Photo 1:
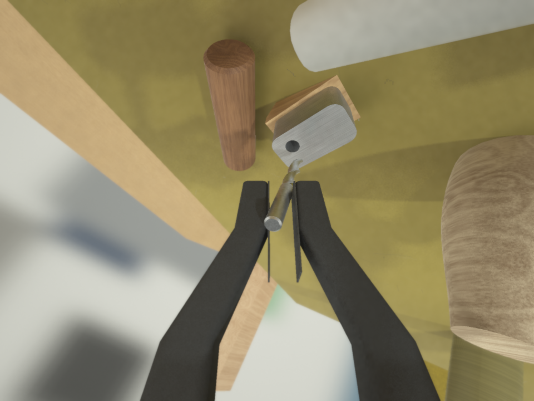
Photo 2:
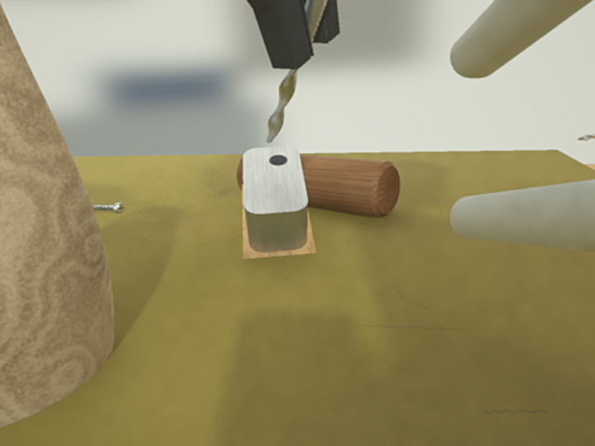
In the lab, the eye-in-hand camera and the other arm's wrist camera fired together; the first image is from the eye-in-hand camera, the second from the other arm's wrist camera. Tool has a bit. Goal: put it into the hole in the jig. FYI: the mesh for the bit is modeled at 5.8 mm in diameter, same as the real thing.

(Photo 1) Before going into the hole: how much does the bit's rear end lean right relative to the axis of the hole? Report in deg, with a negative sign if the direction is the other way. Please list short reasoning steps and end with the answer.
Leading end at [297, 161]
50 mm back along its center line: [278, 210]
If it were straight, that would be at [296, 243]
The difference has a component of 18.3 px left
At about 2.81 px/mm, that's 18.3 / 2.81 = 6.5 mm
Its rear end leans asin(6.5 / 50) = 7° that way, so its leading end points right
=> -7

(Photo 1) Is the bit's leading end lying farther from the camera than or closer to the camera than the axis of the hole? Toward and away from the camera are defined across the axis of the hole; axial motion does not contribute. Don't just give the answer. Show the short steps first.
Photo 1: leading end at [297, 161], hole at [292, 146]
Photo 2: leading end at [269, 139], hole at [278, 160]
Let g be the gap along the axis, d the offset away from photo 1's camera, and s the offset to the right in photo 1
s ≈ 2.9 mm
In photo 1 it looks 7.4 mm out along the axis: 0.56 g + 0.83 d - 0.02 s = 7.4
In photo 2 it looks 8.2 mm out along the axis: 0.82 g + 0.31 d - 0.49 s = 8.2
Solving: g = 11.2 mm, d = 1.4 mm
=> farther

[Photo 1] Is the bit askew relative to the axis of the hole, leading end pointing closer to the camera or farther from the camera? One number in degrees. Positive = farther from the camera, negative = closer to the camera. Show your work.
Leading end at [297, 161]
50 mm back along its center line: [278, 210]
If it were straight, that would be at [296, 243]
The difference has a component of 26.2 px closer to the camera
At about 1.75 px/mm, that's 26.2 / 1.75 = 15.0 mm
Its rear end leans asin(15.0 / 50) = 17° that way, so its leading end points farther from the camera
=> 17
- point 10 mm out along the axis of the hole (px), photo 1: [292, 157]
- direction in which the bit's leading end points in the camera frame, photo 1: [0.23, -0.46, 0.86]
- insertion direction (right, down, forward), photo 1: [0.09, -0.71, 0.69]
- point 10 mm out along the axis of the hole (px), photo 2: [277, 139]
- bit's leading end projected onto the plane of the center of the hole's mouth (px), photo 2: [271, 162]
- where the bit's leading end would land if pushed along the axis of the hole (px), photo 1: [297, 148]

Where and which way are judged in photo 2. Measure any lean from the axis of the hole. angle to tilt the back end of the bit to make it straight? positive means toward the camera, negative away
-3°

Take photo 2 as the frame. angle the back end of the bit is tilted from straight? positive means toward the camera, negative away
+3°

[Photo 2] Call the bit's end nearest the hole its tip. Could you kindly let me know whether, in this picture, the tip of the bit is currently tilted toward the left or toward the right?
The tip is tilted toward the left.

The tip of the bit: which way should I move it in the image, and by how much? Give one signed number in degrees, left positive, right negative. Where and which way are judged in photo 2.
-19°
